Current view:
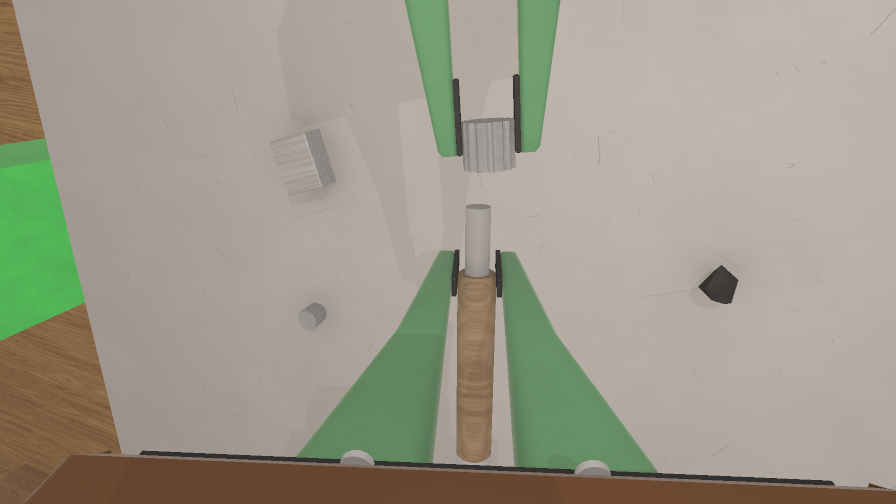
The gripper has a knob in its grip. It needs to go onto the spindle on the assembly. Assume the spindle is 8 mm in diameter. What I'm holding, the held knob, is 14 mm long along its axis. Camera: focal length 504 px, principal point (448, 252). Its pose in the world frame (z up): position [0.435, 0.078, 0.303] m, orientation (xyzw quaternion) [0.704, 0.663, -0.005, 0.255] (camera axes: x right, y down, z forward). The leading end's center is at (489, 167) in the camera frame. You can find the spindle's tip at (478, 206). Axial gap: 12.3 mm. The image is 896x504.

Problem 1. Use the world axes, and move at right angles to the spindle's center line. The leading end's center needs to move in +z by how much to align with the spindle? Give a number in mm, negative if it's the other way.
-1.2
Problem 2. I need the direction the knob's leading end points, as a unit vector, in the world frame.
[1.00, -0.05, 0.02]
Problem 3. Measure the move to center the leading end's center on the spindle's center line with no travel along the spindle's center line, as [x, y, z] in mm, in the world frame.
[-0.3, -3.6, -1.2]
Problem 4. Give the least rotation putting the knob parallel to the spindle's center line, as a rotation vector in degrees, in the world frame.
[0, -3, -3]
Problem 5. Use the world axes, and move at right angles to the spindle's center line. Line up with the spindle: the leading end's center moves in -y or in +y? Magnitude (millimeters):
-y, 3.6 mm
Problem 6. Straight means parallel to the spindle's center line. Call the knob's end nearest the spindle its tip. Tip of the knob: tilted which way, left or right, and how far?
4° to the right
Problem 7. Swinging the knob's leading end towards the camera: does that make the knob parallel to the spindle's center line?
Yes
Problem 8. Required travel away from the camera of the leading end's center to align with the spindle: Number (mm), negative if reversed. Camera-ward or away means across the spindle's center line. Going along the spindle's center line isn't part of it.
2.1
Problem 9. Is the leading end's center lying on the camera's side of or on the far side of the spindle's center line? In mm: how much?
Camera's side, 2.1 mm
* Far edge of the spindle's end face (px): (478, 203)
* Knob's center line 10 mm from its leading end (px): (488, 133)
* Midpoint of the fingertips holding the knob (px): (488, 153)
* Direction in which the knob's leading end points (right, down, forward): [0.07, 0.94, 0.33]
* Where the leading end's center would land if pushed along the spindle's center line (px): (488, 208)
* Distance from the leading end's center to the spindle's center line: 3.8 mm
